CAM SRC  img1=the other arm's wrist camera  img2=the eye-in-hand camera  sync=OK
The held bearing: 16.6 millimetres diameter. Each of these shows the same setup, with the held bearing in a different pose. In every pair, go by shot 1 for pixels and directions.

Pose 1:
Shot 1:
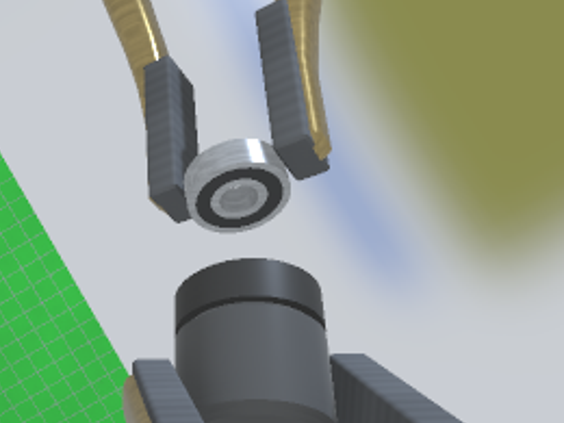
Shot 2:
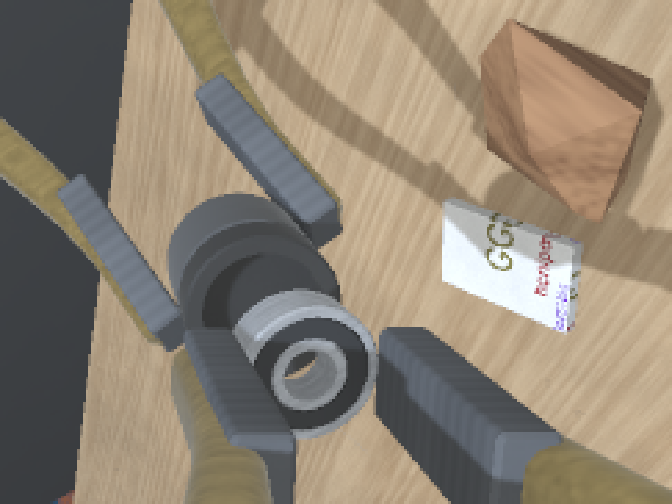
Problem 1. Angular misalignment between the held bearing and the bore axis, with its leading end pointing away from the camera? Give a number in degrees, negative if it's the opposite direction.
-2.6

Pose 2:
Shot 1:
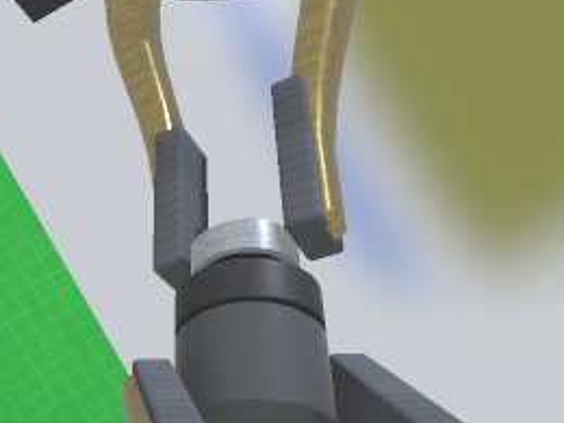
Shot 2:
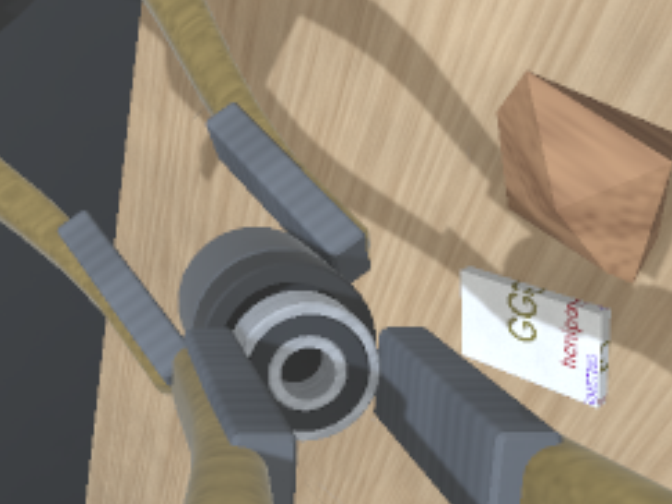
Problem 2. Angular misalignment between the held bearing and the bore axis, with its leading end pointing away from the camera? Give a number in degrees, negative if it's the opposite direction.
0.0

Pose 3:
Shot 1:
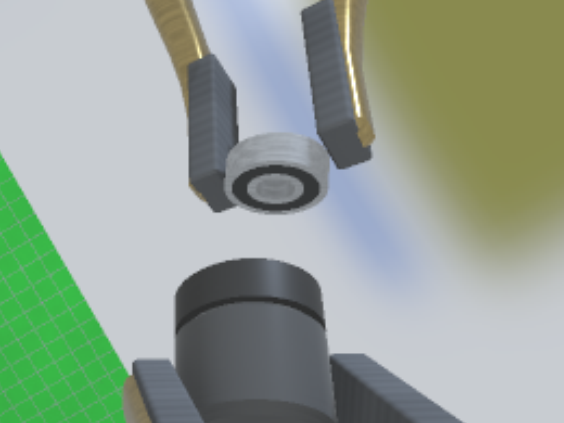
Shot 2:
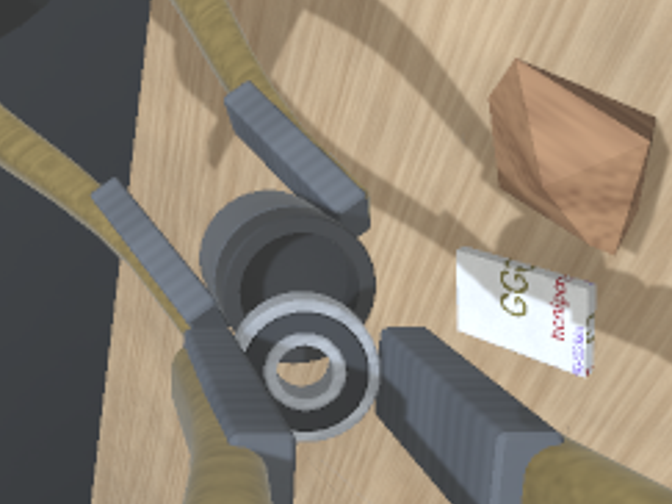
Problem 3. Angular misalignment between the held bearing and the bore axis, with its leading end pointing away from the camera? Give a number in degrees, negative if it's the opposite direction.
7.9

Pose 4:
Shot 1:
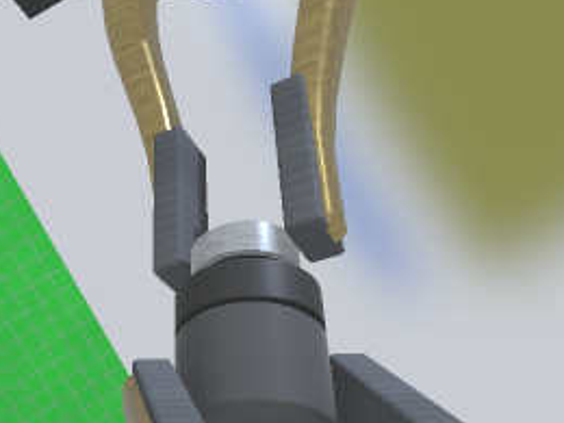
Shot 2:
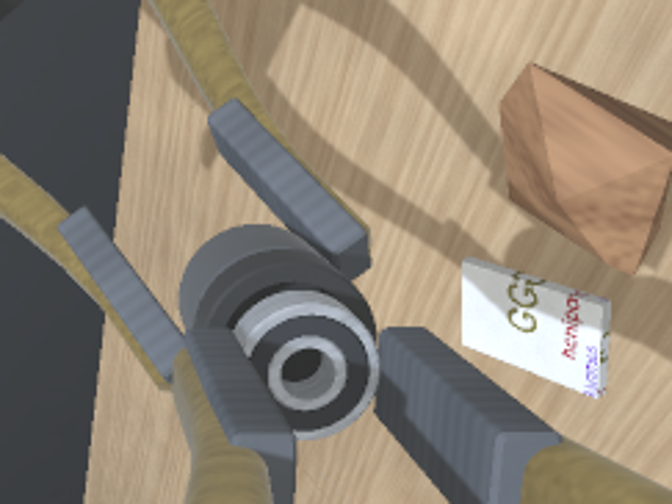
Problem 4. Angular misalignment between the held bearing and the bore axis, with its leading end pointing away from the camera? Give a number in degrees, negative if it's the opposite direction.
0.0

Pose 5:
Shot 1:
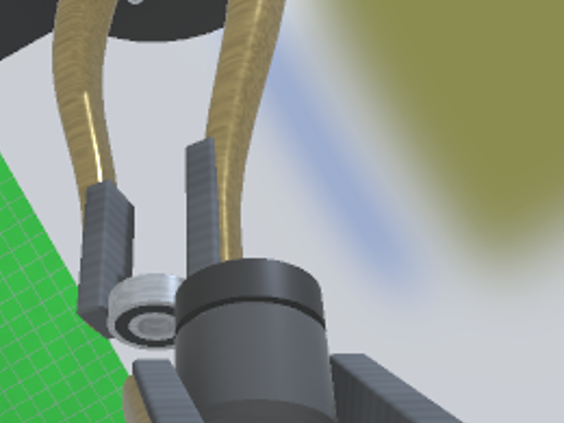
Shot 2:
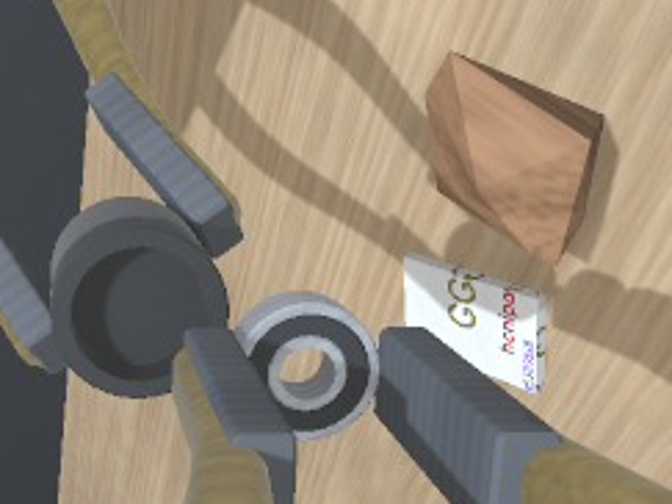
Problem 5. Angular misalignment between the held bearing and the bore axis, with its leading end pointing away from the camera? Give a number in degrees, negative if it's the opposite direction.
0.0
